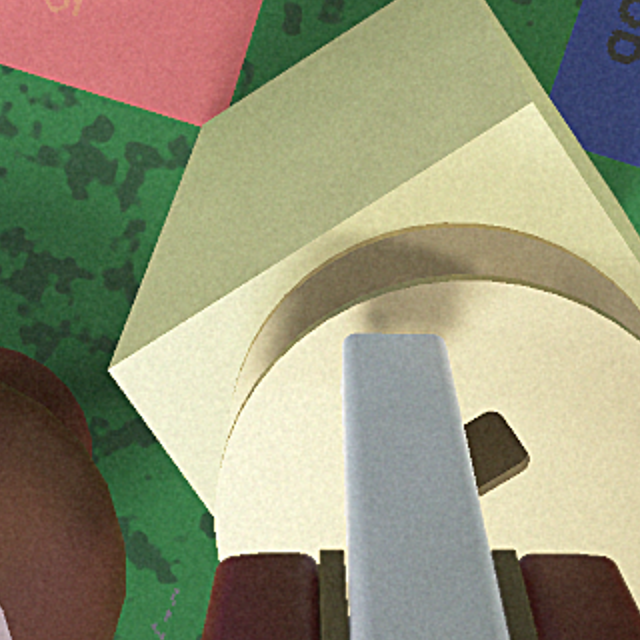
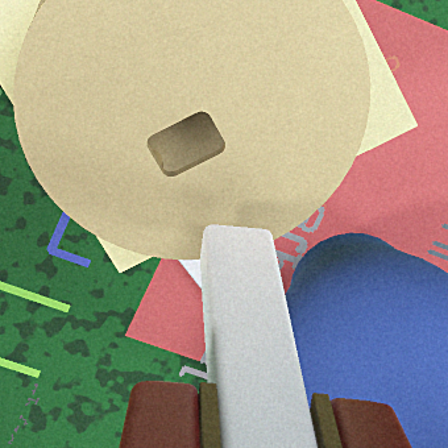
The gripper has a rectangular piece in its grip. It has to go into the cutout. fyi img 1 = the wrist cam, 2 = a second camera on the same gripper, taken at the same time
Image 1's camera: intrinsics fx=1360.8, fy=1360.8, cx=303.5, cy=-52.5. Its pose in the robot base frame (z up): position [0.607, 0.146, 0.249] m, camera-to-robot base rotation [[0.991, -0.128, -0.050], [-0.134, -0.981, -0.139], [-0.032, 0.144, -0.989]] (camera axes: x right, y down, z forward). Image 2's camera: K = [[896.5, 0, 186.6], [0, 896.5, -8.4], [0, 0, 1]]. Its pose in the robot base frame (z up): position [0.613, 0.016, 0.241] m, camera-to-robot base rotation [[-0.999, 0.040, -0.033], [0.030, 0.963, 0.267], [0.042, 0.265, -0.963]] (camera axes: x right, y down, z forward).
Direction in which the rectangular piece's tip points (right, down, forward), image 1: [0.01, -0.14, 0.99]
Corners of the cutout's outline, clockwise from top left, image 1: (409, 457), (495, 405), (535, 463), (449, 515)
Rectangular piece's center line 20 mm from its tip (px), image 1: (407, 478)
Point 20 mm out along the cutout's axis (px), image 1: (493, 579)

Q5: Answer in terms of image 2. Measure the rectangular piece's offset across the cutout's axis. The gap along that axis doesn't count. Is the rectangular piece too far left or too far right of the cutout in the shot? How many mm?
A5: Right, 5 mm

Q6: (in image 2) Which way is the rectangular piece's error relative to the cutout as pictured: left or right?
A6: Right

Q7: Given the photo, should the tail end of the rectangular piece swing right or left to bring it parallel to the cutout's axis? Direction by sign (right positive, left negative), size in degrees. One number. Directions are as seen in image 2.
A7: +1
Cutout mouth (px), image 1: (472, 460)
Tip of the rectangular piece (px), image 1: (393, 369)
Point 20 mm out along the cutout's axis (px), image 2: (192, 212)
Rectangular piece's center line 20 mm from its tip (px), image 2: (248, 337)

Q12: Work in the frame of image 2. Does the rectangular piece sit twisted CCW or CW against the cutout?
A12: It sits twisted 34° CW.
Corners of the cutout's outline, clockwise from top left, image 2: (143, 139), (205, 107), (229, 149), (167, 180)
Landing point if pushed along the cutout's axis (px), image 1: (391, 340)
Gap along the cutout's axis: 6 mm

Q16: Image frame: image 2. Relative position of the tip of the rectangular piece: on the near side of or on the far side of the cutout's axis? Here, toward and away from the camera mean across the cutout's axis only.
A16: Far side

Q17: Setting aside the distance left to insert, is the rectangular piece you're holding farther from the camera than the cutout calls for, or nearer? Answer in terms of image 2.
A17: Farther
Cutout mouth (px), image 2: (186, 144)
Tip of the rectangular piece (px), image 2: (235, 248)
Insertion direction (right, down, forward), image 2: [-0.04, -0.27, 0.96]
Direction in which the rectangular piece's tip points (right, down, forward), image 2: [-0.02, -0.27, 0.96]
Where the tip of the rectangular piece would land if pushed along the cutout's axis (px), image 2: (232, 225)
